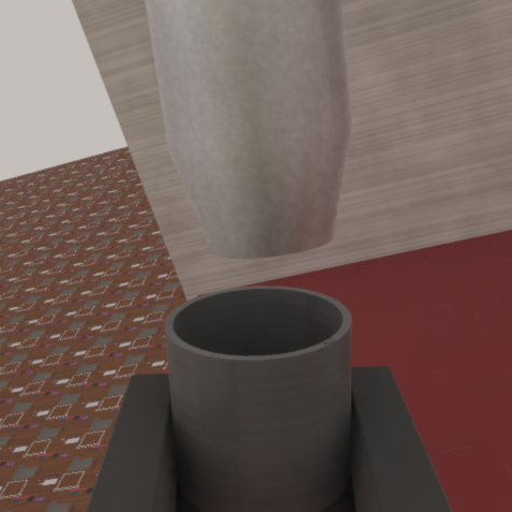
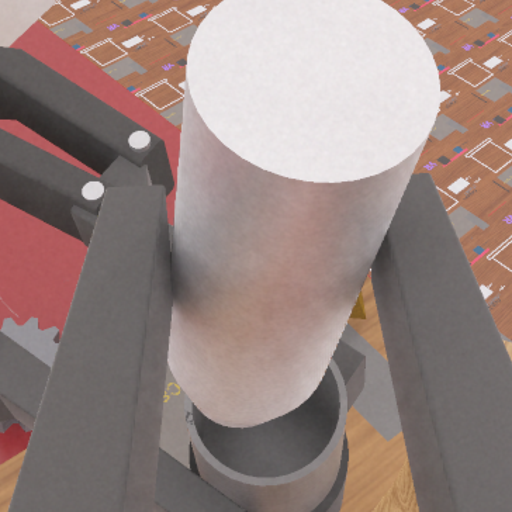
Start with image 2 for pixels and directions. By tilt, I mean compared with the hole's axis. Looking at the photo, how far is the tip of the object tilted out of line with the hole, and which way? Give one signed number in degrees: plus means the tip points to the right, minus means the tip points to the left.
-8°
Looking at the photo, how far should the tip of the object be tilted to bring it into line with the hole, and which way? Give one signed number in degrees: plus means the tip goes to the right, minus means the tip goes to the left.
8°
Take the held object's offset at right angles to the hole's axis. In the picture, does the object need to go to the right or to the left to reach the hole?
It needs to go to the right.
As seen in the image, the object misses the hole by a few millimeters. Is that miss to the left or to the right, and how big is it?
To the left, 4.1 mm
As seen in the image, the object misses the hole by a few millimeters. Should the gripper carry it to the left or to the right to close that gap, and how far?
To the right, 4.1 mm
